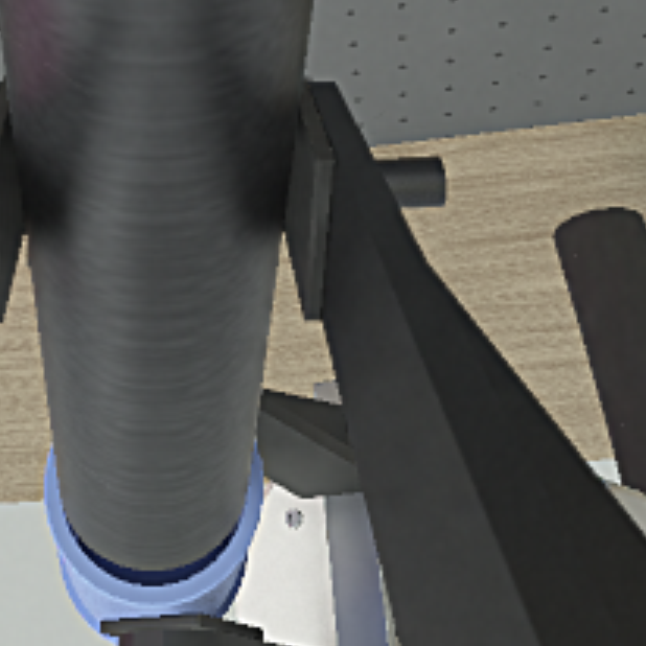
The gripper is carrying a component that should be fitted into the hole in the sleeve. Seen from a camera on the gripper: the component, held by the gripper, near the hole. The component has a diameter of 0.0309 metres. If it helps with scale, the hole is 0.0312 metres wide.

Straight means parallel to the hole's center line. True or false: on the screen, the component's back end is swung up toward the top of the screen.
True

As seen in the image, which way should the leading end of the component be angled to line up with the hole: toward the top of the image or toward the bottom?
top

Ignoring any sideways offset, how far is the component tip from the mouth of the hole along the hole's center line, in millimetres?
Hard to tell when looking along the axis: probably 0 to 11 mm. A side view would help.

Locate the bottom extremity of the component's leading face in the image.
(151,570)

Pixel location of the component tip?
(153,469)

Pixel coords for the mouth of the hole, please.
(154,479)

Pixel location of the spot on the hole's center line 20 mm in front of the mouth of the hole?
(154,447)

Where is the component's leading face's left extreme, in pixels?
(58,469)

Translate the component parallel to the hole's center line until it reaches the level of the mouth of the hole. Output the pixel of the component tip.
(153,479)

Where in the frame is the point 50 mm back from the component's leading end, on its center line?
(154,276)
